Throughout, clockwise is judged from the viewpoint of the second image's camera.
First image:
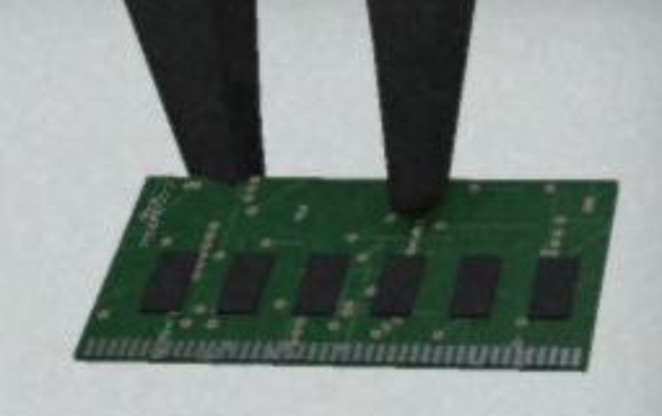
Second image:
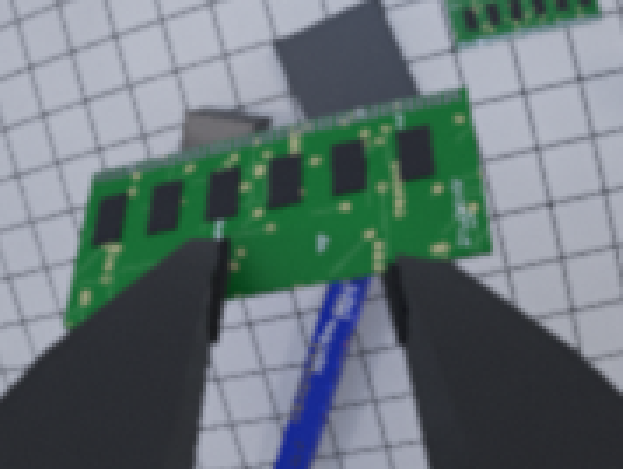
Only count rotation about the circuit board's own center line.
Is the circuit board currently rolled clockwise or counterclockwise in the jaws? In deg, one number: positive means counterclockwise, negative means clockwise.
+20

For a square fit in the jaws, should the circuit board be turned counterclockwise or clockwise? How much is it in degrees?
clockwise, 20°
